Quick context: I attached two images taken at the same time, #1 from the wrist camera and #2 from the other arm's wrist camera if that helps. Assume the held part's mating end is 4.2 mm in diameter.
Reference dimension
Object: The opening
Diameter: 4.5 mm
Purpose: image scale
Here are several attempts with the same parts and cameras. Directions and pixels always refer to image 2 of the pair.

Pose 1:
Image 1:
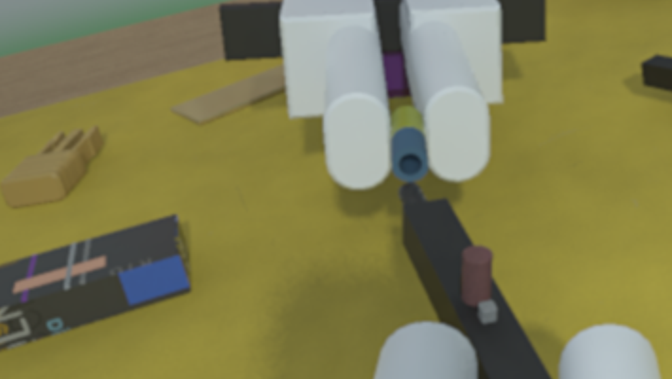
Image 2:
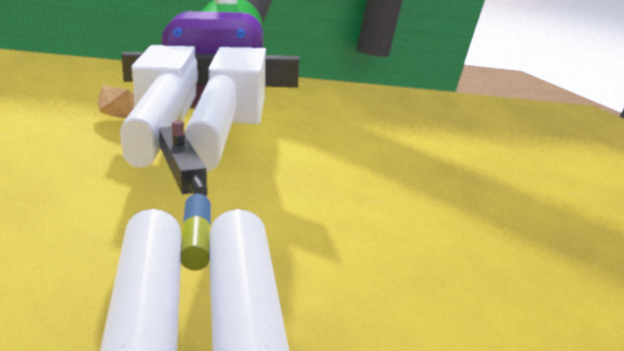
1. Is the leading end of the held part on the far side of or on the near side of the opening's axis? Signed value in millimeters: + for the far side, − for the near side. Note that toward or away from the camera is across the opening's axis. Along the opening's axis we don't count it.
1.4
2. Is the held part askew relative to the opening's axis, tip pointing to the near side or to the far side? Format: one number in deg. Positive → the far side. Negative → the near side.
-9
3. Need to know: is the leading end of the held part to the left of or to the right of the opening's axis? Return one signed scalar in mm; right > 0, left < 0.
0.7
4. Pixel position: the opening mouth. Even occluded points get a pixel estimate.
[197, 205]
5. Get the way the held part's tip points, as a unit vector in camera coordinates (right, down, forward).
[0.20, 0.20, -0.96]
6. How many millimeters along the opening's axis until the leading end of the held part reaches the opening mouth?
9.2 mm

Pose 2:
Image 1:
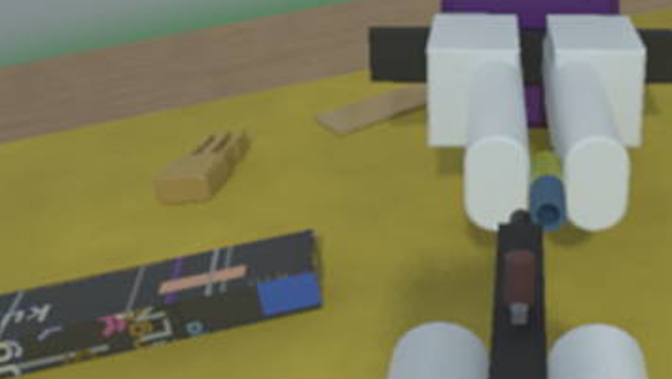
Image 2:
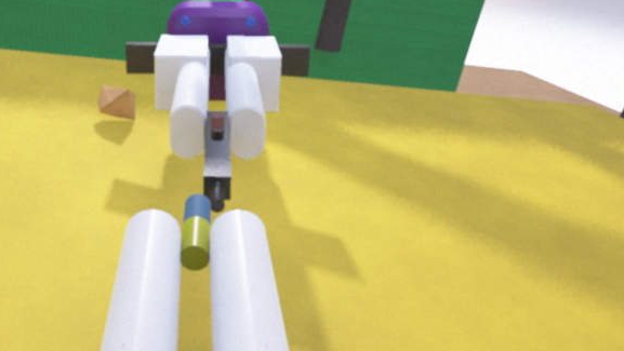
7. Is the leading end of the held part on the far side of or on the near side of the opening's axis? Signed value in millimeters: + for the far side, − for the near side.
0.5
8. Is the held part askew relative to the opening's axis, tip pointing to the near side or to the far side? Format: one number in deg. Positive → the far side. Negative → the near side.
0
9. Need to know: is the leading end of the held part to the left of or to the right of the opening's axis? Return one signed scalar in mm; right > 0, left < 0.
5.3
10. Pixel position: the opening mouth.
[197, 205]
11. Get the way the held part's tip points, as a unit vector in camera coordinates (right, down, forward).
[-0.03, 0.34, -0.94]
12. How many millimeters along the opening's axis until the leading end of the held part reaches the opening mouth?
0.7 mm

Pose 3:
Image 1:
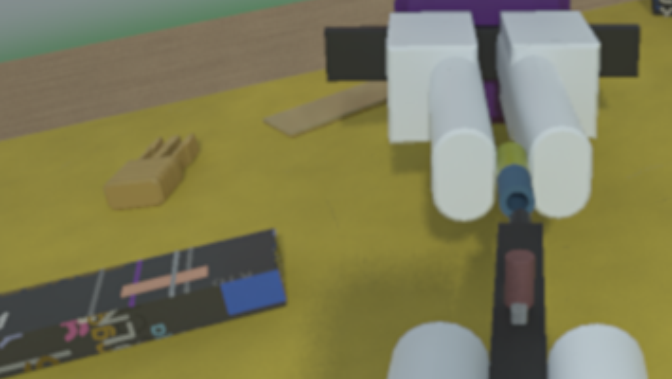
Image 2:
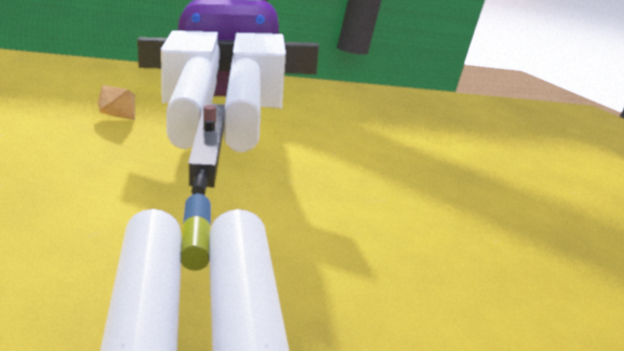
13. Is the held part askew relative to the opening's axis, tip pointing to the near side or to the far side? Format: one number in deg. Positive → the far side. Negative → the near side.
0
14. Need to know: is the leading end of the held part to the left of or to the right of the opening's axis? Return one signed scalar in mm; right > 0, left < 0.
-0.1
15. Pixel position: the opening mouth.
[197, 205]
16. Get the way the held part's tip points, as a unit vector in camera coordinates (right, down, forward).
[-0.10, 0.33, -0.94]
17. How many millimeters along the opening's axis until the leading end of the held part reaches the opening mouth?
7.3 mm

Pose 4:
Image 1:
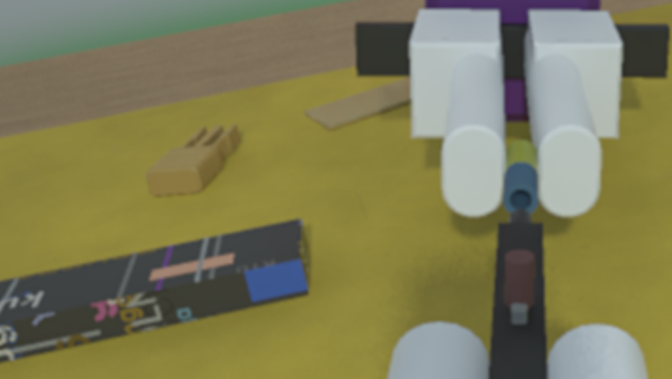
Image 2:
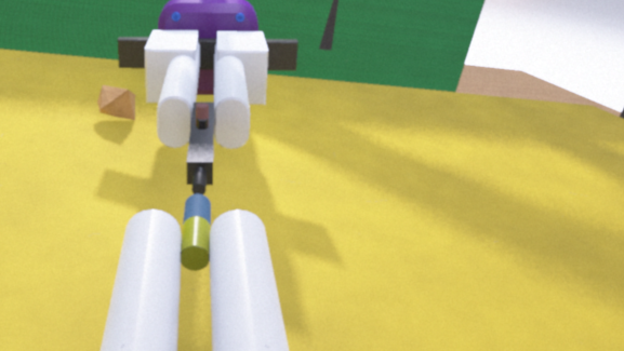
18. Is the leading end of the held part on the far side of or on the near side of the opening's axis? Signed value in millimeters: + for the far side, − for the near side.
0.0
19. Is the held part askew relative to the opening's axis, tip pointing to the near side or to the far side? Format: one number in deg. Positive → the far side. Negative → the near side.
0
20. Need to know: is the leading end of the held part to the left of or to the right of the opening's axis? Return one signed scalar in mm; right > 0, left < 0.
0.0
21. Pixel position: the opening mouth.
[197, 205]
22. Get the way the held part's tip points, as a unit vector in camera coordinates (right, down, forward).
[-0.03, 0.34, -0.94]
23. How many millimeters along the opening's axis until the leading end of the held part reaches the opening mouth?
8.5 mm

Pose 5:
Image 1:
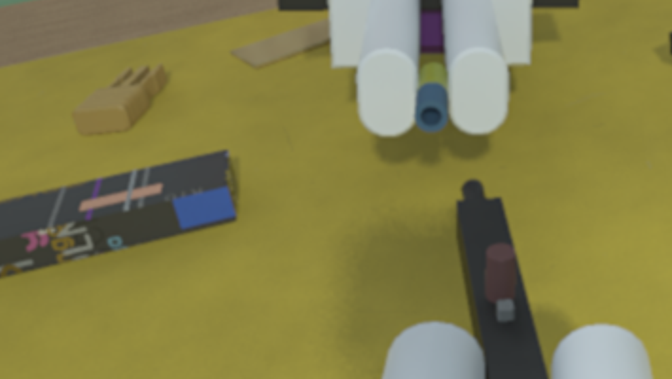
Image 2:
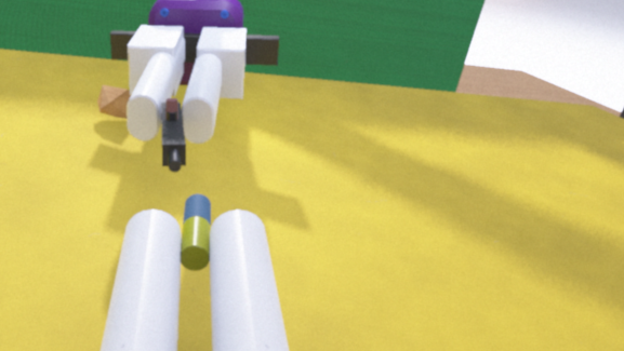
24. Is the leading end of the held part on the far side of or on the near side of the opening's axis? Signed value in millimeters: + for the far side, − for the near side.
3.6
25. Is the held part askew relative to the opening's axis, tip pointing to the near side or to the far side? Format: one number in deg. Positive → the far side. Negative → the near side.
-5
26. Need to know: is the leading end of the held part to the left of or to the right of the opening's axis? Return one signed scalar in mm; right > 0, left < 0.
-8.1
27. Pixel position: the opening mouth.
[197, 205]
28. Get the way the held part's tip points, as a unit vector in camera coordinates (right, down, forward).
[0.07, 0.26, -0.96]
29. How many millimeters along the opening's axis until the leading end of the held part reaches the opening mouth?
28.4 mm

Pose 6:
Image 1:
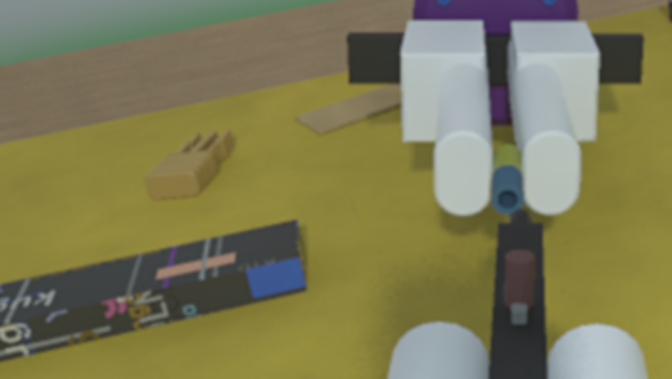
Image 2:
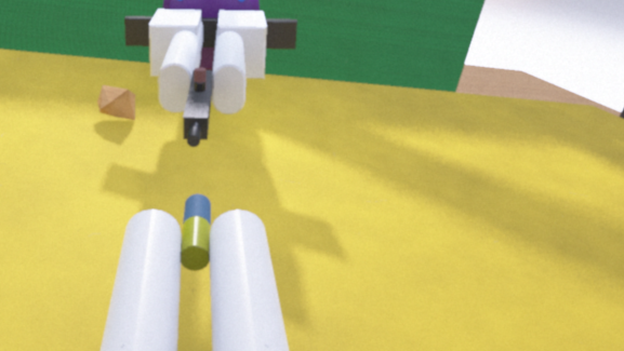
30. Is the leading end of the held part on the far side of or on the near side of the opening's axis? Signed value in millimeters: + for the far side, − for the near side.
-7.5
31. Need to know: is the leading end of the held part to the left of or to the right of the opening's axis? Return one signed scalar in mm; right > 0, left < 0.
-2.8
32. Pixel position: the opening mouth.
[197, 205]
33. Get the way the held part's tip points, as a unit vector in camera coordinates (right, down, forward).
[-0.05, 0.34, -0.94]
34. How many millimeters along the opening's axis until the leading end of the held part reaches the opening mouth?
25.5 mm
